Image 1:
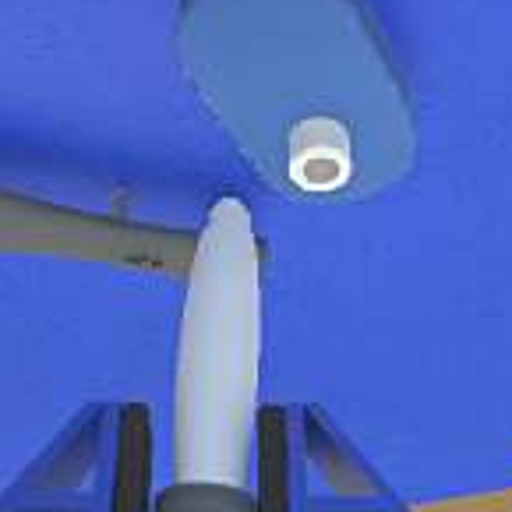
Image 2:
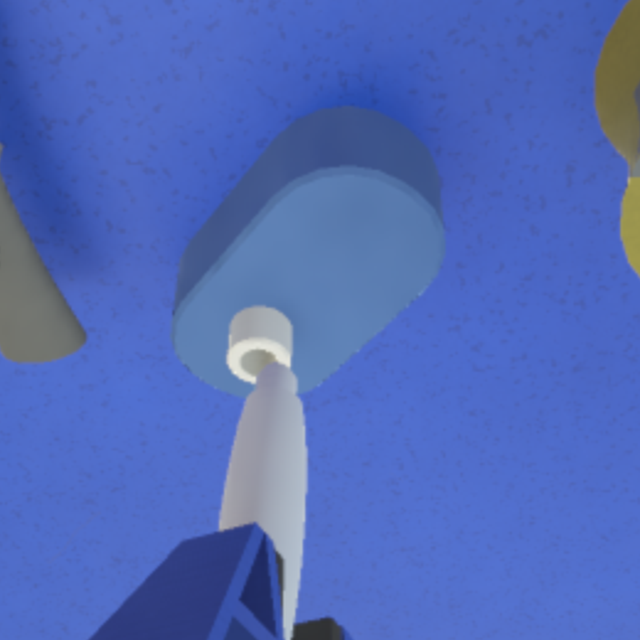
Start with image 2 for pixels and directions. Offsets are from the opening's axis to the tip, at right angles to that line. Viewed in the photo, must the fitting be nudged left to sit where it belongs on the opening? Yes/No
Yes

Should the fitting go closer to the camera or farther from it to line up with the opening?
Farther

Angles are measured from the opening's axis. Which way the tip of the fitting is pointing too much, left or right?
It points too much to the right.

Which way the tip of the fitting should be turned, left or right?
It should be turned to the left.

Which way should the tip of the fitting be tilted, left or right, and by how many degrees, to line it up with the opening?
Left, 2 degrees
